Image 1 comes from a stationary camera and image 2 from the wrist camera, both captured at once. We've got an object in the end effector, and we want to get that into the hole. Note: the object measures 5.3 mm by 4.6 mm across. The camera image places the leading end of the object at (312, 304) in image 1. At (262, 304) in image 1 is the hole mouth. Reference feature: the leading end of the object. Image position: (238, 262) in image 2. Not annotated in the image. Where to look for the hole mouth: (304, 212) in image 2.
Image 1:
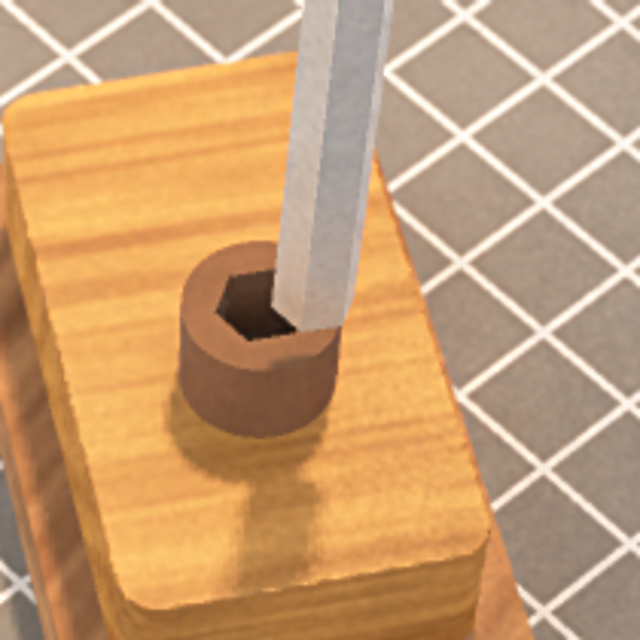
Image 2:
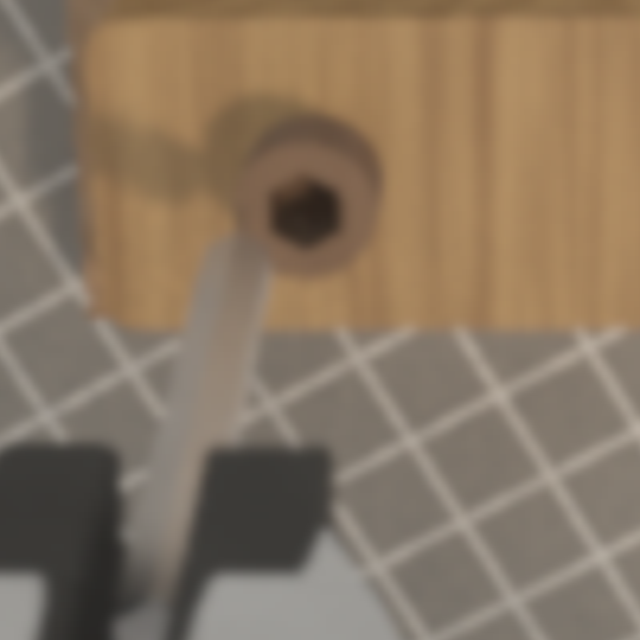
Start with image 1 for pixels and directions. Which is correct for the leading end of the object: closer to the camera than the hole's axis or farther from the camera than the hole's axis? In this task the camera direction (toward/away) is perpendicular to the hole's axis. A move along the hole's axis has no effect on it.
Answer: Closer
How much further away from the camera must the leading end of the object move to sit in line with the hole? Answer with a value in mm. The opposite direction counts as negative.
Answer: 3.6
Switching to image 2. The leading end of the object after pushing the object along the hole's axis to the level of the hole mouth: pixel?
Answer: (246, 239)
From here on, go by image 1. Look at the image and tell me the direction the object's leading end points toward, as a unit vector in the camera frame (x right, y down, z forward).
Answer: [-0.02, 0.54, 0.84]
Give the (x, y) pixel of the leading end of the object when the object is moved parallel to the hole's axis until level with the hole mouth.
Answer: (308, 352)
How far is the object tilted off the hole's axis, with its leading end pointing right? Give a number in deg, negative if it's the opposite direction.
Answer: -1
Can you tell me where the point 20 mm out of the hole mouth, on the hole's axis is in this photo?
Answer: (275, 98)
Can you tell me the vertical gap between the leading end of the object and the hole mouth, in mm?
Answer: 5.0 mm
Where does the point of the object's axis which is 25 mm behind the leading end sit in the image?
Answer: (346, 20)
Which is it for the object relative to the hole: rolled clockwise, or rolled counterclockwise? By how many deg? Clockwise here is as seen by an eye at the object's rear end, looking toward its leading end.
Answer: Clockwise, 1 degree
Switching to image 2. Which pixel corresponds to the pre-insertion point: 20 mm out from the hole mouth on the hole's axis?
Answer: (275, 310)
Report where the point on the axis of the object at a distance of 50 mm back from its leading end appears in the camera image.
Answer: (163, 595)
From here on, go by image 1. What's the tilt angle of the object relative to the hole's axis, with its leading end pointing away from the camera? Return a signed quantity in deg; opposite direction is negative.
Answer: -2
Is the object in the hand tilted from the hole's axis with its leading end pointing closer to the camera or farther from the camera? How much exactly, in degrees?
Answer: Closer, 2 degrees
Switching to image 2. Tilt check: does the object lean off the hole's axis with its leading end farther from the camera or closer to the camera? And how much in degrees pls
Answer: Closer, 1 degree
